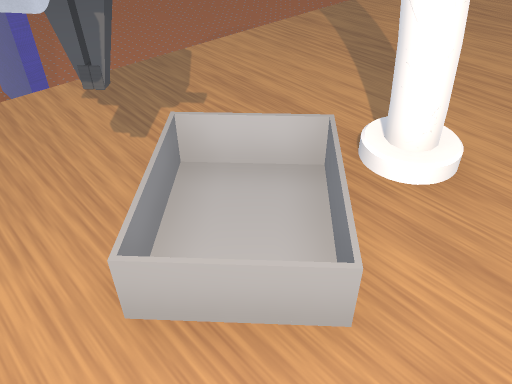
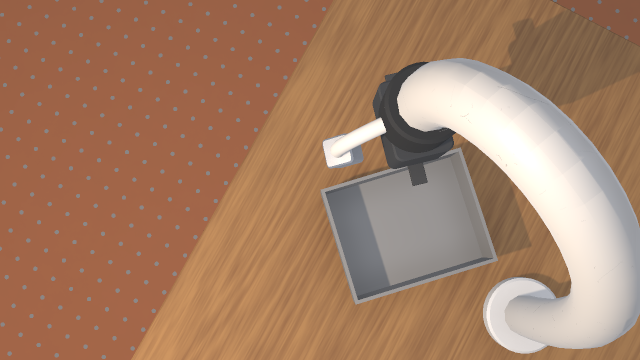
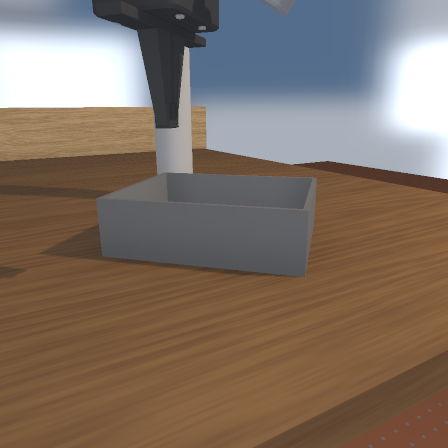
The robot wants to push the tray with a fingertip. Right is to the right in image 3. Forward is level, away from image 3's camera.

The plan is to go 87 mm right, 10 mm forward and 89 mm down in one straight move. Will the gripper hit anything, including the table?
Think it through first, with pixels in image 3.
Path of the gripper's tip: [167, 127] to [288, 245]
Height above the table: 110 mm to 21 mm
After 82 mm, a finger hits the tray at [258, 208].
Answer: Yes.
